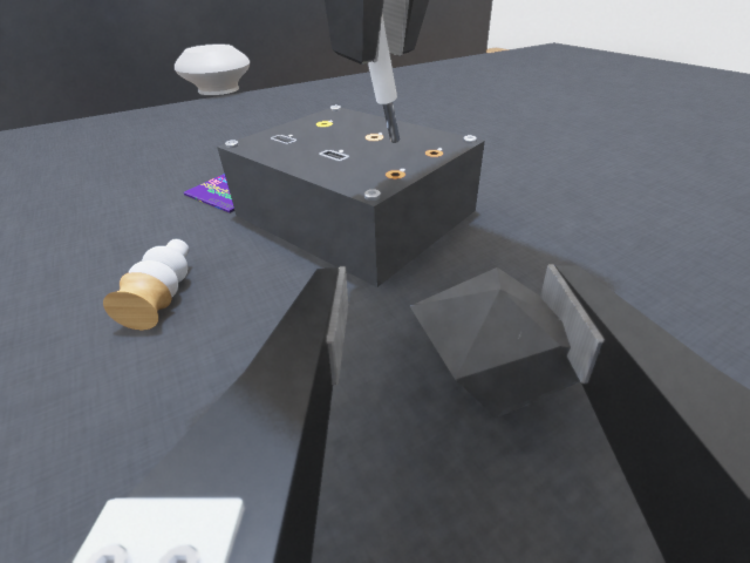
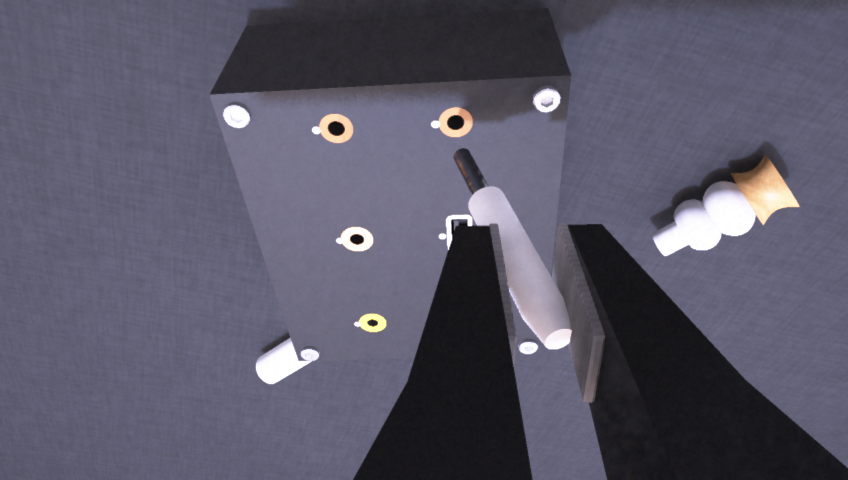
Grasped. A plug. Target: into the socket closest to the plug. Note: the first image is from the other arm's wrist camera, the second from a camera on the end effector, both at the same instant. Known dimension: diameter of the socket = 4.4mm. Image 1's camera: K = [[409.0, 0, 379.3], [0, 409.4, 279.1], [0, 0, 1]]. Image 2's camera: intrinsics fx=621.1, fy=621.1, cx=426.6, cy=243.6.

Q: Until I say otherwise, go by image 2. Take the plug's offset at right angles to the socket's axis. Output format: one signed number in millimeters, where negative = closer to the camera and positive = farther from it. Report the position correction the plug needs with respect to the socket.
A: 1

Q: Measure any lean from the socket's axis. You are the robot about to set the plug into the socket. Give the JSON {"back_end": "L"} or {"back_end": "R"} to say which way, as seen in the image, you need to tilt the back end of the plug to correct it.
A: {"back_end": "L"}

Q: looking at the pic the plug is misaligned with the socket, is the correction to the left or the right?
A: to the left

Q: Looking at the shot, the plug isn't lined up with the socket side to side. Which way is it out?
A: Right
